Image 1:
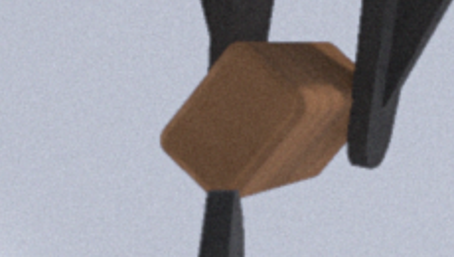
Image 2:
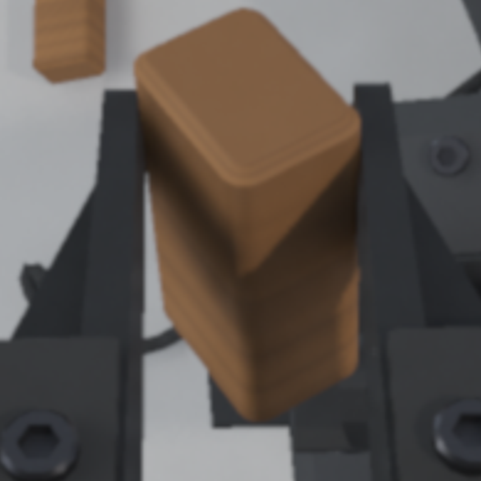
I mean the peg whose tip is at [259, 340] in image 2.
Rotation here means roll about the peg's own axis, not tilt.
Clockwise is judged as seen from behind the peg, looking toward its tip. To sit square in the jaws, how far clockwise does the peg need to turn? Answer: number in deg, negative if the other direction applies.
+31
